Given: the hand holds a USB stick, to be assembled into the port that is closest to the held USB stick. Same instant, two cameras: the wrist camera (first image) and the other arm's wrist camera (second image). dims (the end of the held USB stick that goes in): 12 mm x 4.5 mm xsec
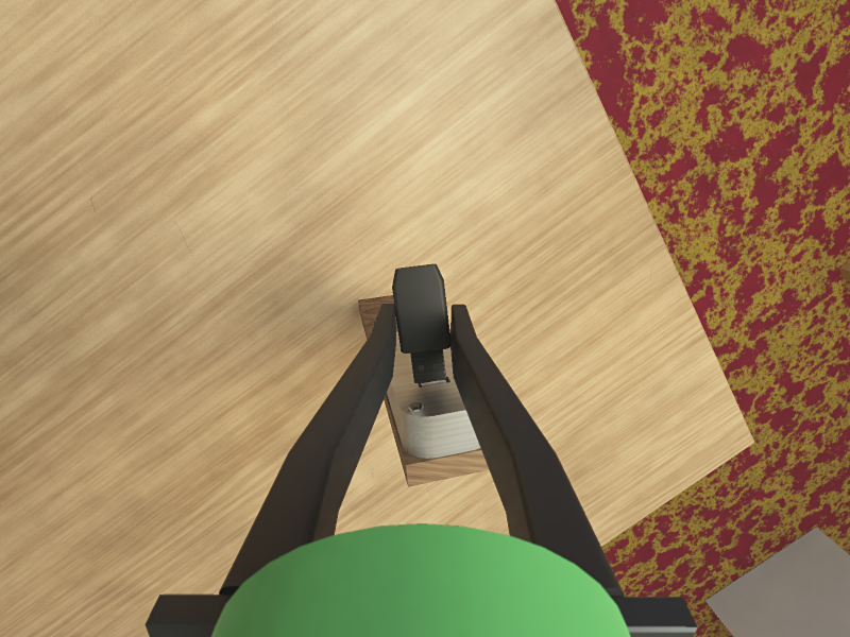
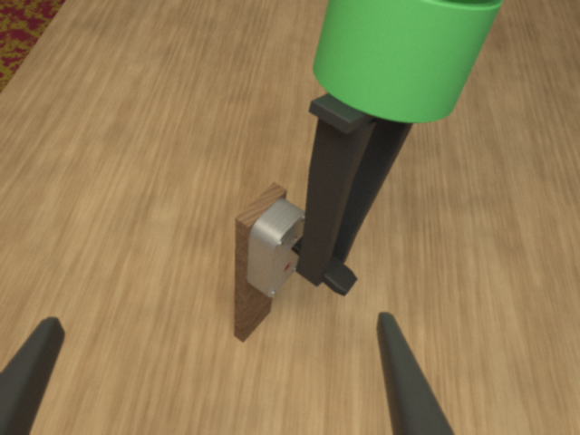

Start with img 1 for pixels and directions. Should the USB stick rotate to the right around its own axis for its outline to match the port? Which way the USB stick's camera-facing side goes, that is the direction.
yes

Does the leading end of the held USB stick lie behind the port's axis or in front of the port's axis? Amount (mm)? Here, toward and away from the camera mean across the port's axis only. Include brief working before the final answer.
Img 1: leading end at (430, 379), port at (433, 381)
Img 2: leading end at (296, 241), port at (291, 243)
Let g be the gap along the axis, d the offset away from img 1's camera, and s the offset to the right in img 1
s ≈ -1.2 mm
In img 1 it looks 0.8 mm out along the axis: 0.85 g + 0.52 d = 0.8
In img 2 it looks -2.8 mm across the axis (down is positive): 0.68 d + 0.74 s = -2.8
Solving: g = 2.7 mm, d = -2.8 mm
Answer: in front, 2.8 mm

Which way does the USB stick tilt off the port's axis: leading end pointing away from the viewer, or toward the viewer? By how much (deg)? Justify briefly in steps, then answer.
If it were straight, the USB stick would be seen about 59° from end-on
It's seen about 72° from end-on
Its tail end leans 72 - 59 = 13° away from the viewer, so its leading end points toward the viewer
Answer: toward, 13 deg
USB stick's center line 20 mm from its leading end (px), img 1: (423, 327)
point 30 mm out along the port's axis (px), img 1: (429, 309)
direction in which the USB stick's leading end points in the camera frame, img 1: [0.12, 0.97, 0.20]
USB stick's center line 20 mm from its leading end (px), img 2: (322, 263)
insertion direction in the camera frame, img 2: [-0.80, -0.52, 0.30]
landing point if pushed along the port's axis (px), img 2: (293, 239)
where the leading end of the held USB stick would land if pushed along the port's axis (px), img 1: (430, 385)
